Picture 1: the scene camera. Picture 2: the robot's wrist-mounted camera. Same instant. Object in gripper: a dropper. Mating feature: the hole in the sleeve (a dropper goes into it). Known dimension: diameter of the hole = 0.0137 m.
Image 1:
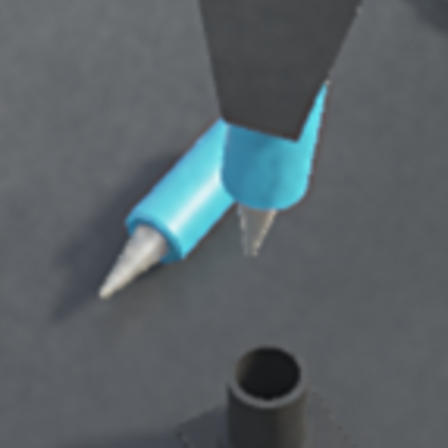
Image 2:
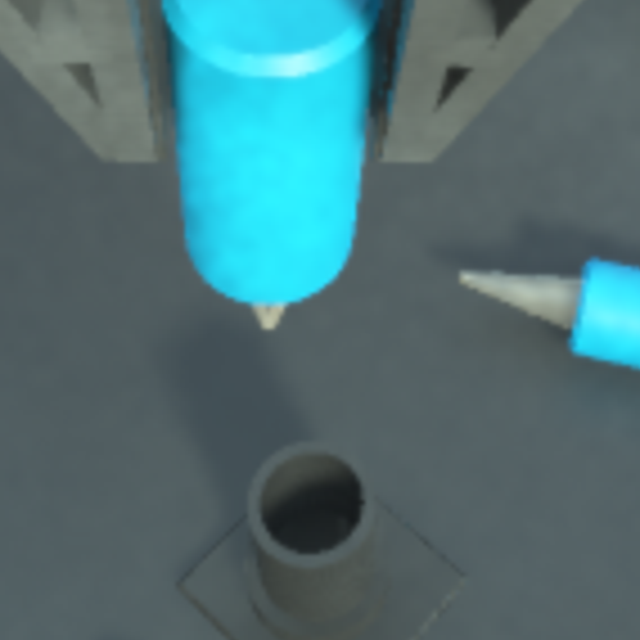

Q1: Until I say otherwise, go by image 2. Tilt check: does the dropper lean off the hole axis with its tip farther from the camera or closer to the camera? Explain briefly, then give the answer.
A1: If it were straight, the dropper would be seen about 30° from end-on
It's seen about 24° from end-on
Its back end leans 30 - 24 = 6° closer to the camera, so its tip points farther from the camera
Answer: Farther

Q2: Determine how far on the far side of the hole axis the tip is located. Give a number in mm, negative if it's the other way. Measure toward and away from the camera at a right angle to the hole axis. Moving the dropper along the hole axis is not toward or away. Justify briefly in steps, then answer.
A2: Image 2: tip at (268, 321), hole at (311, 501)
Image 1: tip at (249, 254), hole at (267, 373)
Let g be the gap along the axis, d the offset away from image 2's camera, and s the offset to the right in image 2
s ≈ -2.6 mm
In image 2 it looks 18.8 mm out along the axis: 0.38 g + 0.92 d + 0.02 s = 18.8
In image 1 it looks 22.3 mm out along the axis: 0.58 g + 0.12 d + 0.8 s = 22.3
Solving: g = 41.3 mm, d = 3.4 mm
Answer: +3.4

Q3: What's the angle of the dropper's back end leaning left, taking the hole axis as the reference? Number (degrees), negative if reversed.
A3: -3
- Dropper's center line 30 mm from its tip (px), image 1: (268, 142)
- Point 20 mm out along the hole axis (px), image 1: (268, 314)
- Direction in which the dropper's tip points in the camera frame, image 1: [-0.12, 0.69, 0.71]
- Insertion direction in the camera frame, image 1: [0.00, 0.67, 0.75]
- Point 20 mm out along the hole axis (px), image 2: (305, 434)
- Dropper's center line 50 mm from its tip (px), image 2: (271, 42)
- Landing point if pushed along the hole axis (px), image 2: (289, 479)
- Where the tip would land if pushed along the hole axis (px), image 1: (249, 381)
